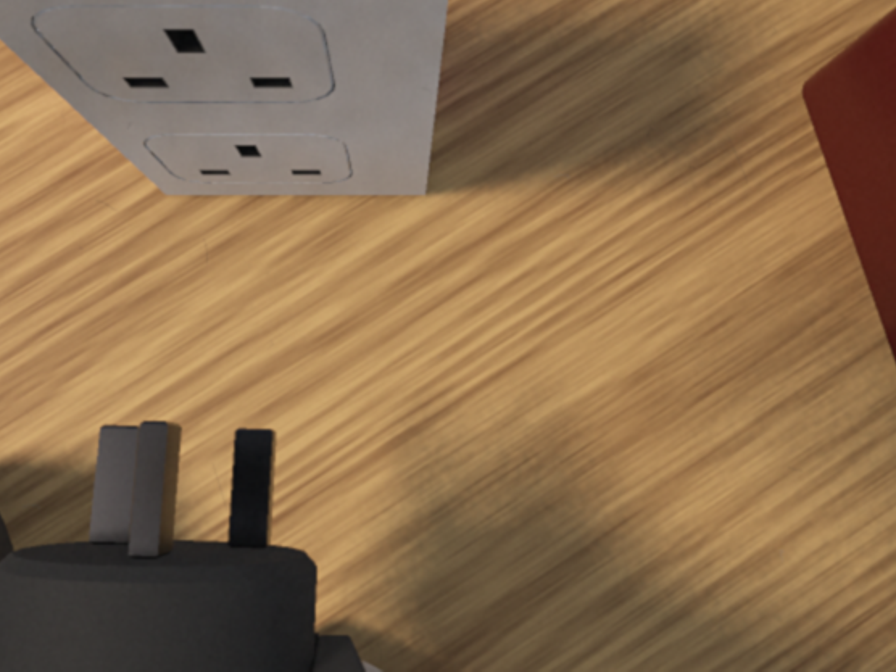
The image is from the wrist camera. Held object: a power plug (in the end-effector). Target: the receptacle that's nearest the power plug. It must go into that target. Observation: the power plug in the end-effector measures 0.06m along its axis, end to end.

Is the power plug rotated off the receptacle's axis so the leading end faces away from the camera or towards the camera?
away

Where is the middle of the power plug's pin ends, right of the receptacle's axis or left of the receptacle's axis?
left

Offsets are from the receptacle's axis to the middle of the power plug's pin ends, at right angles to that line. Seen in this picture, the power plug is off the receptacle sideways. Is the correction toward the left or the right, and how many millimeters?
Toward the right, 1 mm

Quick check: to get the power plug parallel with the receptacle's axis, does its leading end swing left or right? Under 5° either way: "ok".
ok

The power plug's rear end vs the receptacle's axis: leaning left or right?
left
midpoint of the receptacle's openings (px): [196, 60]
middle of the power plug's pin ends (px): [174, 424]
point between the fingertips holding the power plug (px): [167, 670]
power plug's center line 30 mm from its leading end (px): [158, 630]
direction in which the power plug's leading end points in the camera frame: [0.02, -0.98, 0.21]
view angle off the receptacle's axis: 67°
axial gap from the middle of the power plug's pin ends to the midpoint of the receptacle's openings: 59 mm
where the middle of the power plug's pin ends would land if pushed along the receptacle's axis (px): [188, 60]
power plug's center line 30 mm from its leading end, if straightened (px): [167, 628]
